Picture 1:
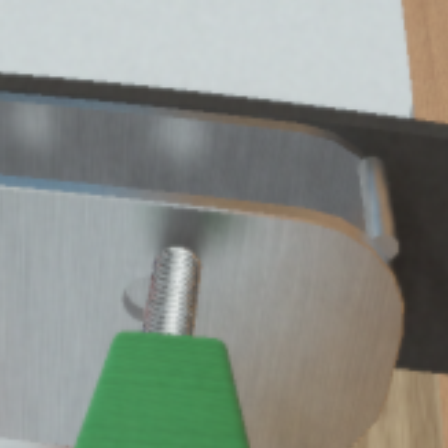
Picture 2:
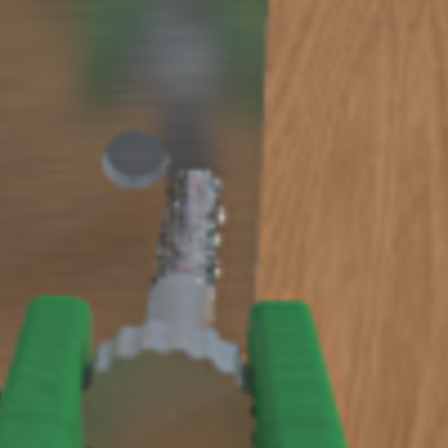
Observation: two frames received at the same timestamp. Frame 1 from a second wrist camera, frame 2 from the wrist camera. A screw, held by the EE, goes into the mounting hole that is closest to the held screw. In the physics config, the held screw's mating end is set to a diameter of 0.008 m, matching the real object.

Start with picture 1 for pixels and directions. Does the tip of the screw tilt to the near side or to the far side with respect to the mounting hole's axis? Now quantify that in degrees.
Near side, 4 degrees
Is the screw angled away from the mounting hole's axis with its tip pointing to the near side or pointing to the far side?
Near side
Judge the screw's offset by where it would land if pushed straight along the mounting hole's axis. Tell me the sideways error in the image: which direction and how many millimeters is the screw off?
Right, 3.4 mm
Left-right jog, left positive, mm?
3.4 mm
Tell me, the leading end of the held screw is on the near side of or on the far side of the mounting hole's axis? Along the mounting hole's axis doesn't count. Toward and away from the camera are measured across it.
Near side
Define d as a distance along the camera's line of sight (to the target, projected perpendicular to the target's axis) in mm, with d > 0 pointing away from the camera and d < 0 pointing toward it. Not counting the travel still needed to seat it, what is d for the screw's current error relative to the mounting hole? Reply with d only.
-8.8
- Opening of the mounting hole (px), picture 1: [150, 300]
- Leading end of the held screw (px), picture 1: [177, 266]
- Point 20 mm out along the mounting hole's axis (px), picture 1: [137, 371]
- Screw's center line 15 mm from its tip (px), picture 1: [168, 322]
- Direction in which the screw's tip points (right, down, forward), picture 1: [0.04, -0.64, 0.77]
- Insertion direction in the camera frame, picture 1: [0.03, -0.59, 0.81]
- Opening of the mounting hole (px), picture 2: [135, 160]
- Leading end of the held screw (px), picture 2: [194, 193]
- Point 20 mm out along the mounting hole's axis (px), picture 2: [130, 227]
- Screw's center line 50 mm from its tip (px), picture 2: [168, 401]
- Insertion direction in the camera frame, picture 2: [0.00, -0.35, 0.94]
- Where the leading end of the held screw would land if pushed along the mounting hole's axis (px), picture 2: [194, 186]
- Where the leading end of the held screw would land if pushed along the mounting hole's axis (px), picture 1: [178, 258]
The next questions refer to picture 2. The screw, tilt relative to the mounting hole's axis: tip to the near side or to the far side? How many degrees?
0 degrees
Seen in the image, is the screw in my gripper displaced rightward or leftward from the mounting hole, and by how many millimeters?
Rightward, 8.6 mm
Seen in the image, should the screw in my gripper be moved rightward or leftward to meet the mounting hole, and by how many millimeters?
Leftward, 8.6 mm
